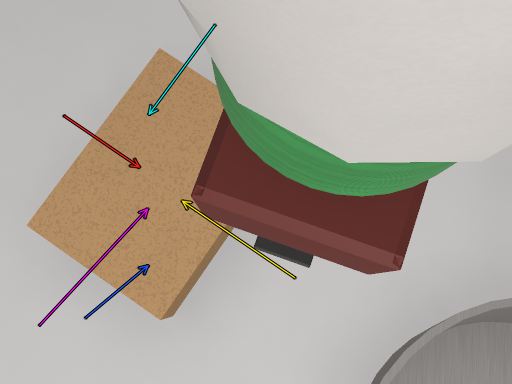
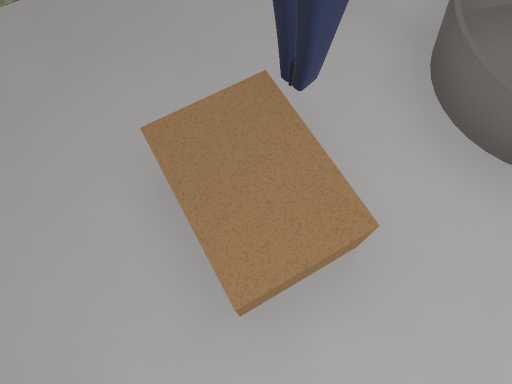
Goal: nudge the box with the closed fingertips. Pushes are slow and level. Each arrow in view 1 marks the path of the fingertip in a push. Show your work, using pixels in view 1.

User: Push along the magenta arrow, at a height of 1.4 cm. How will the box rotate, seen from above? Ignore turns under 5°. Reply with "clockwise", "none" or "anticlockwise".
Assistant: Center of mass: (166, 186)
Path: (39, 325) to (147, 209)
Looking along the push, its line passes 0.1 cm left of the center of mass.
That leaves almost no lever to turn it.
Answer: none
